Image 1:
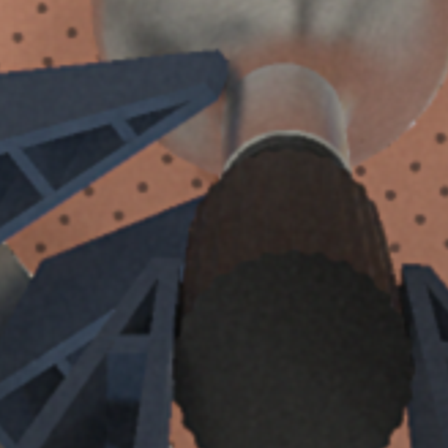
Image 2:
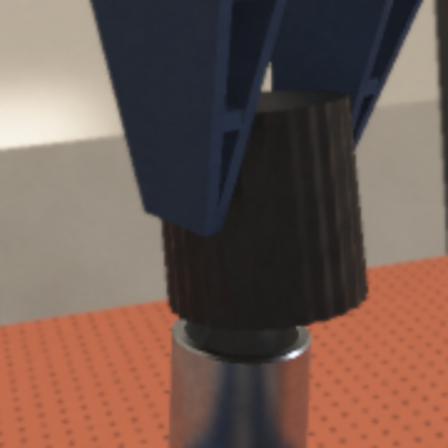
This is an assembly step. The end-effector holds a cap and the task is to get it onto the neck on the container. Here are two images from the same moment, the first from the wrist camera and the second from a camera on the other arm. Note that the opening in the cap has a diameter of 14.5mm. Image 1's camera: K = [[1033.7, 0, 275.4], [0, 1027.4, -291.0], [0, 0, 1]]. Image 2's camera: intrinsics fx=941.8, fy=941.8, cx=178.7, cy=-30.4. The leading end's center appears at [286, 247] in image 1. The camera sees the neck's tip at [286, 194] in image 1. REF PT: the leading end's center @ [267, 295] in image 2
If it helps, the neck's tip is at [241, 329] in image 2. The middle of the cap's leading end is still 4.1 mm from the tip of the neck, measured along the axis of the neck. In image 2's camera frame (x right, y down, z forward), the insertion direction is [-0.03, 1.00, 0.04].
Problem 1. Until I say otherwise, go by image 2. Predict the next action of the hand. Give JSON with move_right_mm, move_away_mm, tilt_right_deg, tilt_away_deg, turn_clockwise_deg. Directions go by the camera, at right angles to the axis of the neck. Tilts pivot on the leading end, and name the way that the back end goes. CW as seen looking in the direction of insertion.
{"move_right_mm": -2.4, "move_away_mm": 1.5, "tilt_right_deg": 7, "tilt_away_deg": -4, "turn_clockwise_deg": 0}

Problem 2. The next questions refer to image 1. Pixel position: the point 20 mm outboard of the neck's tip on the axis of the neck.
[294, 345]

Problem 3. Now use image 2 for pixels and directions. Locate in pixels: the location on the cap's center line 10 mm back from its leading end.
[257, 191]

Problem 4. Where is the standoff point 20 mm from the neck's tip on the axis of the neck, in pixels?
[248, 126]

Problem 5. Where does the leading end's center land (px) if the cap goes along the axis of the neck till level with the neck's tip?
[265, 338]

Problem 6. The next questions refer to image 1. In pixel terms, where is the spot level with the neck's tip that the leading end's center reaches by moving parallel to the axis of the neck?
[285, 220]
